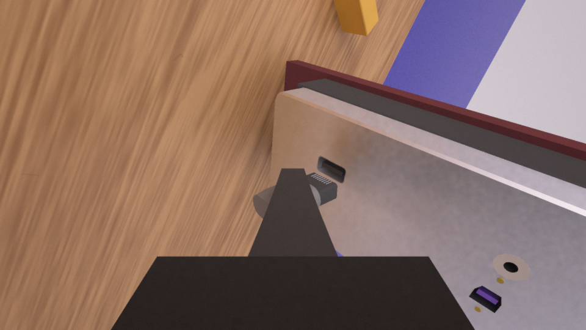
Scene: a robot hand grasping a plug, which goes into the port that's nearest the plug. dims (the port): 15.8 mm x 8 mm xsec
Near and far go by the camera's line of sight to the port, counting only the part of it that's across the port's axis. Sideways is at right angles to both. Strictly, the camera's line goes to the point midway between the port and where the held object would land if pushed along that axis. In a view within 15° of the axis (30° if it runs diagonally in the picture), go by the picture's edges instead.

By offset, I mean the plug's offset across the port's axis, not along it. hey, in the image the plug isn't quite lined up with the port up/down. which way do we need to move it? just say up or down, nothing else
up
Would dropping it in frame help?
No
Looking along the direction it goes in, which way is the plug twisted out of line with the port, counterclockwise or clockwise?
It's twisted 9° counterclockwise out of line.
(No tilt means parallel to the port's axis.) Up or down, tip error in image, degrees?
Down 6°
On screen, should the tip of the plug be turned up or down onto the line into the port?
up
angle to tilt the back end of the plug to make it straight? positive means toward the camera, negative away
+6°
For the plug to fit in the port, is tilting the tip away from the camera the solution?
Yes
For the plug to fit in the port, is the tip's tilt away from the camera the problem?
No
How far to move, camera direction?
4 mm away from the camera.
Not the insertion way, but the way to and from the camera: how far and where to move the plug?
4 mm farther from the camera
